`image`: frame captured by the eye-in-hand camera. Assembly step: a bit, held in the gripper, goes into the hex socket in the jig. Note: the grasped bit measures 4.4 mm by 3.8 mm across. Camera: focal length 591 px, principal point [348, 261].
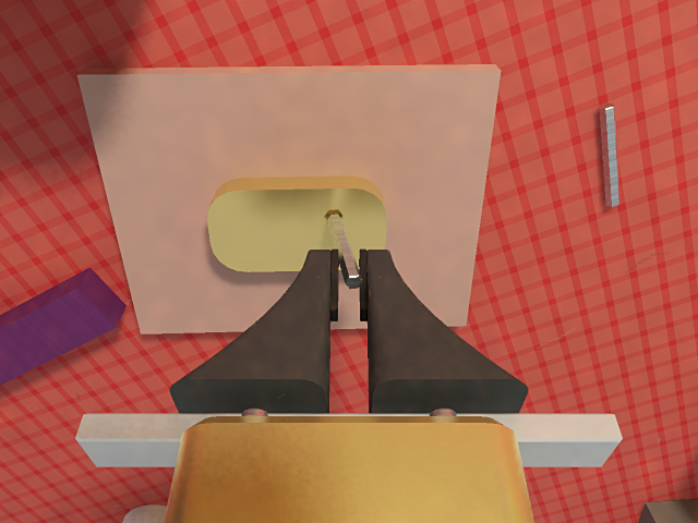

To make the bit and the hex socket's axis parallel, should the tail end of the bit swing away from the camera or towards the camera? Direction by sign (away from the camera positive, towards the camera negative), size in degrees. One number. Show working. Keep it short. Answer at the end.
Leading end at [334, 219]
30 mm back along its center line: [351, 275]
If it were straight, that would be at [336, 278]
The difference has a component of 1.6 px towards the camera
At about 3.36 px/mm, that's 1.6 / 3.36 = 0.5 mm
Its tail end leans asin(0.5 / 30) = 1° that way, so its leading end points away from the camera
Answer: 1
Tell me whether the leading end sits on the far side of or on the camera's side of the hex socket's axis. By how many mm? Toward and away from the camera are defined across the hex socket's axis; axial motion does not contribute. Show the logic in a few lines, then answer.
Leading end at [334, 219], hex socket at [333, 217]
Gap along the axis ≈ 1.5 mm
Pushed straight in, it lands at [334, 217]
Its miss has a component of 0.1 px away from the camera
Scale that way ≈ 3.03 px/mm
Offset = 0.1 / 3.03 = 0.0 mm
Answer: 0.0 mm
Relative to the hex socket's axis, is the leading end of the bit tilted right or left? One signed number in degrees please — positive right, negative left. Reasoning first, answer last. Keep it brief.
Leading end at [334, 219]
30 mm back along its center line: [351, 275]
If it were straight, that would be at [336, 278]
The difference has a component of 15.0 px right
At about 4.07 px/mm, that's 15.0 / 4.07 = 3.7 mm
Its tail end leans asin(3.7 / 30) = 7° that way, so its leading end points left
Answer: -7
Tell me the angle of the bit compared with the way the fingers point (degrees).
18°
